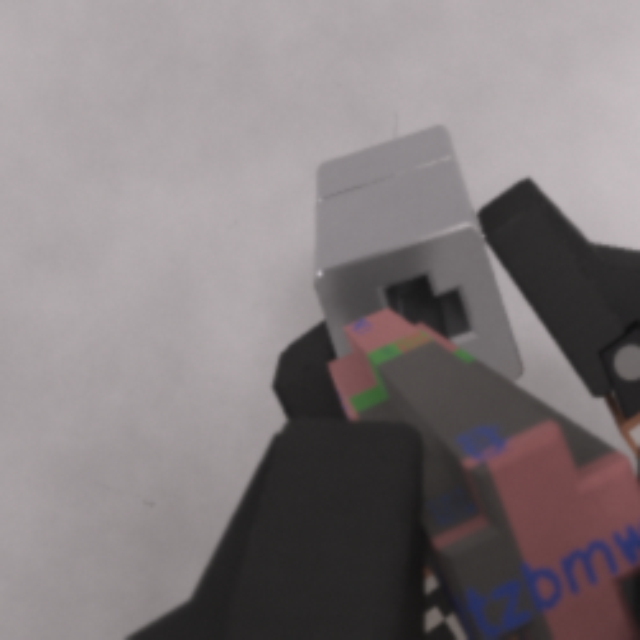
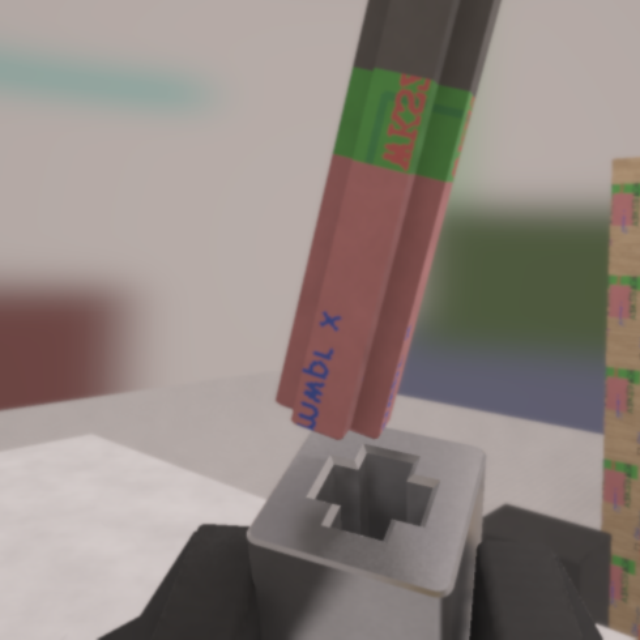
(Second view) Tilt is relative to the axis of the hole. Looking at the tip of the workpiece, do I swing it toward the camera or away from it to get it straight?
Away
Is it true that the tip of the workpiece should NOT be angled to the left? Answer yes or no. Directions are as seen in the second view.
yes
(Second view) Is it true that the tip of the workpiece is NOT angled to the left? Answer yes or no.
no
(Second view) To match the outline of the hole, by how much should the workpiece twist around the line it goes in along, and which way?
Clockwise, 2°.
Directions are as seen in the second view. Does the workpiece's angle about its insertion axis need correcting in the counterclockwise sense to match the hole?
No.
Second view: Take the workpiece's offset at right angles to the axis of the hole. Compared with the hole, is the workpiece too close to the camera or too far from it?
Too far
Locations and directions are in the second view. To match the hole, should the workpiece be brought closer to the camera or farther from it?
Closer
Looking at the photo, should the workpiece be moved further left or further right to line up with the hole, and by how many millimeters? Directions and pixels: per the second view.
Further right, 4.4 mm
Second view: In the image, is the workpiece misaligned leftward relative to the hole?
Yes
